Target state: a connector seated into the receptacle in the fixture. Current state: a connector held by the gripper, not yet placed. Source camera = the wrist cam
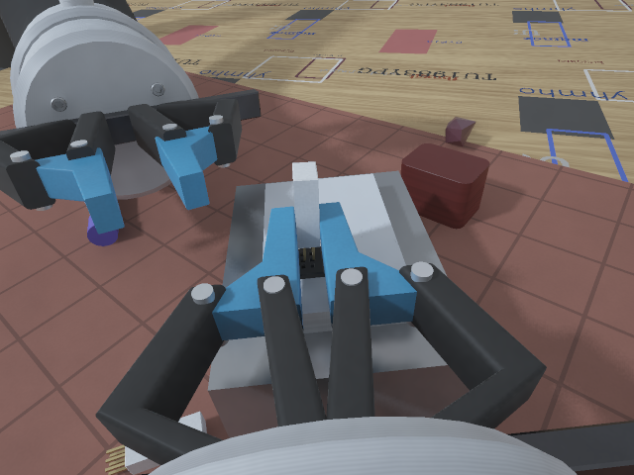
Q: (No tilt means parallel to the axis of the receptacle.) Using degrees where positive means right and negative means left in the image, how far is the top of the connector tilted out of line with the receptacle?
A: 2°
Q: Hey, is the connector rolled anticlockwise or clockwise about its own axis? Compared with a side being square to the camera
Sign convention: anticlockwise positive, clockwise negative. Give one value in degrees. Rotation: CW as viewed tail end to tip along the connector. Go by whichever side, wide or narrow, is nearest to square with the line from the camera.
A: 2
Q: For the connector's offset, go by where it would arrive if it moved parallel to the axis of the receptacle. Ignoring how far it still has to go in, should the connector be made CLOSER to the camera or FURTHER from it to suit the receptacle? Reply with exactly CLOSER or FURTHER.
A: CLOSER
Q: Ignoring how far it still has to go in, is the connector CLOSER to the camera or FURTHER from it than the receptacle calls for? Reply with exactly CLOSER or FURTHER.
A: FURTHER
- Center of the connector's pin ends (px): (308, 253)
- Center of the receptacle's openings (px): (307, 260)
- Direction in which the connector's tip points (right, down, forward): [0.02, 0.77, 0.63]
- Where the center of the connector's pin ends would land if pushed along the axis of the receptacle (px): (309, 256)
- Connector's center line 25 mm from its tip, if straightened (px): (301, 180)
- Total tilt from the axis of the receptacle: 2°
